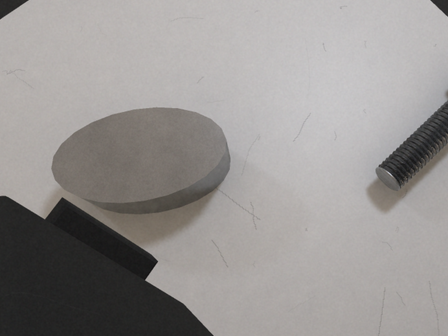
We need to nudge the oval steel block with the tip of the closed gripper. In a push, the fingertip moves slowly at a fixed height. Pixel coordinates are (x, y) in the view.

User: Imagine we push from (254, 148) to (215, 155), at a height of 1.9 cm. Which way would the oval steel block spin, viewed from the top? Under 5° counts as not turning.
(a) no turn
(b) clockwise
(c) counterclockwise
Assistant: a
